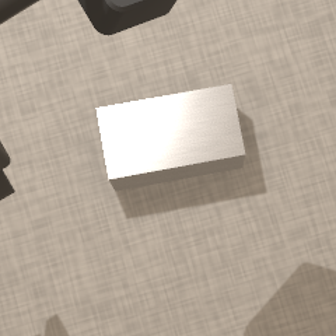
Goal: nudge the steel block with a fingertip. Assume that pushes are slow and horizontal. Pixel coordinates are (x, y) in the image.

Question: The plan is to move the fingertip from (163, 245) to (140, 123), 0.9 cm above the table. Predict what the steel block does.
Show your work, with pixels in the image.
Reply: In the image, it goes mostly up.
The center of mass is at (171, 139). Projected to the push's height, it's at (172, 143).
The push's line passes left of the center of mass.
Pushing up, left of the center of mass, turns it clockwise.
Answer: It slides, and turns clockwise by about 55° (seen from above).
